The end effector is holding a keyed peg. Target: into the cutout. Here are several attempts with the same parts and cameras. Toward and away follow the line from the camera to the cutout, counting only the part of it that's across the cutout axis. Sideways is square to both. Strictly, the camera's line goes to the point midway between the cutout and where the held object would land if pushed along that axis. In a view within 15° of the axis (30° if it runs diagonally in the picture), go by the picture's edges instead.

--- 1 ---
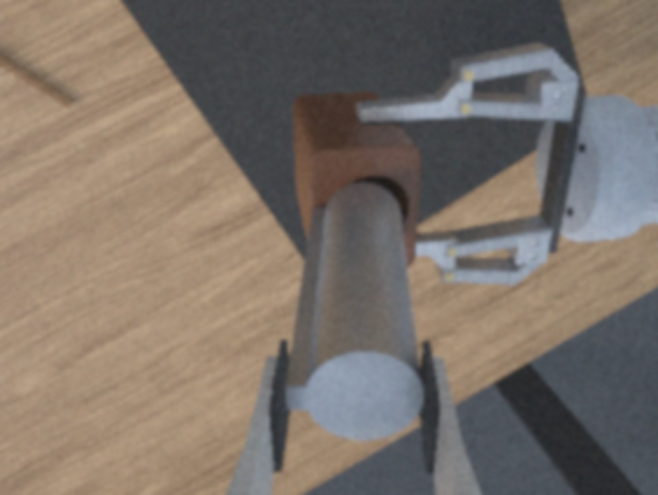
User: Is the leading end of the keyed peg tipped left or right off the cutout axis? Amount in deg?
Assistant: right, 10°
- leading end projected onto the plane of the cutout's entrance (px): x=360, y=210
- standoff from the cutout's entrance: 0.0060 m

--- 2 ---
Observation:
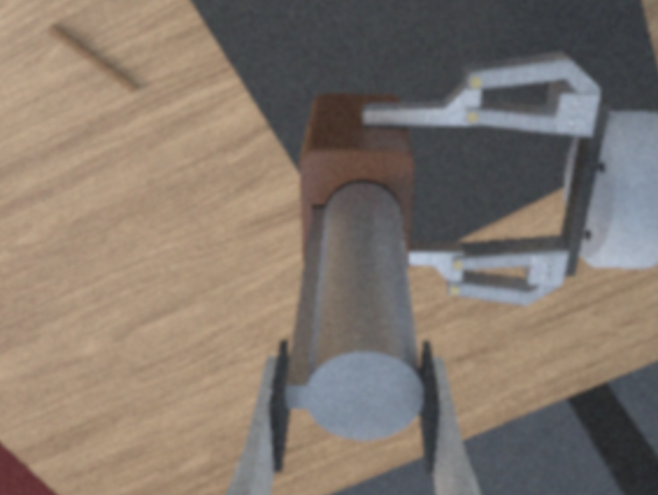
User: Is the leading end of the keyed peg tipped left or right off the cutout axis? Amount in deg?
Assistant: 0°
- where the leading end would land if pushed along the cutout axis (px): x=362, y=214
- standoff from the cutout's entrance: 0.0021 m
